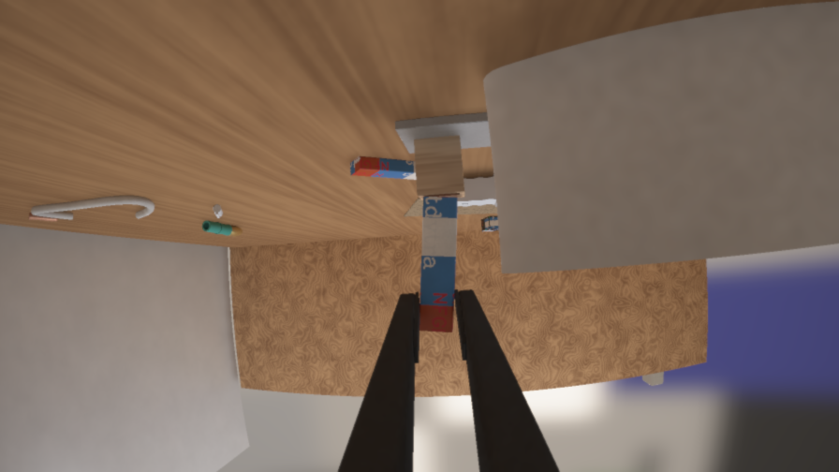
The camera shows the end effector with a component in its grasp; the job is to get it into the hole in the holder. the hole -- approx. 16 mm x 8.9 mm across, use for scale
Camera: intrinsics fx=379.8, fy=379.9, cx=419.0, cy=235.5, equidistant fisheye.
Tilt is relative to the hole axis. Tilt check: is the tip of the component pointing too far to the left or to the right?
right
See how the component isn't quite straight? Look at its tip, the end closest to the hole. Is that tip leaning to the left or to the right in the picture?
Right
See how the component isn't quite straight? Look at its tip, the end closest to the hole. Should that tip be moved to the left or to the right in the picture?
Left
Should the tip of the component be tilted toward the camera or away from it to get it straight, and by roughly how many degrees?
Away from the camera, 3°
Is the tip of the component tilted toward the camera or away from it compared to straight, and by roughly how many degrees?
Toward the camera, 3°
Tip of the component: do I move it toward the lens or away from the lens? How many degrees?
Away from the lens, 3°
